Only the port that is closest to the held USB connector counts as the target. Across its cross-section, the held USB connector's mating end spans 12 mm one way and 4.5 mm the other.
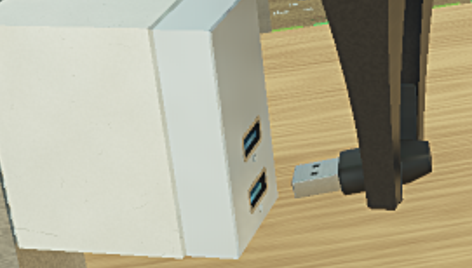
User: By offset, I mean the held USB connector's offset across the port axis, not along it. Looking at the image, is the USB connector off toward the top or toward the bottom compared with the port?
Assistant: It's off toward the top of the image.

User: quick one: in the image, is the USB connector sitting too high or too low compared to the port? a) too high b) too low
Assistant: a

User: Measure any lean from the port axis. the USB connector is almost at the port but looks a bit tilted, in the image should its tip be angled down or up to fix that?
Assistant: its tip should be angled up.

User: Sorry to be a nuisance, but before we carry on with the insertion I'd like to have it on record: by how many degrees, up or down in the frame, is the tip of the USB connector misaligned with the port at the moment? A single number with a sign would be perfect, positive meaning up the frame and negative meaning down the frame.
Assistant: -13°

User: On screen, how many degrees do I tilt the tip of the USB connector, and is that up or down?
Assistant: 13°, up

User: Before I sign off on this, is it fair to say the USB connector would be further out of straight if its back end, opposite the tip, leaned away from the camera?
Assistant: Yes
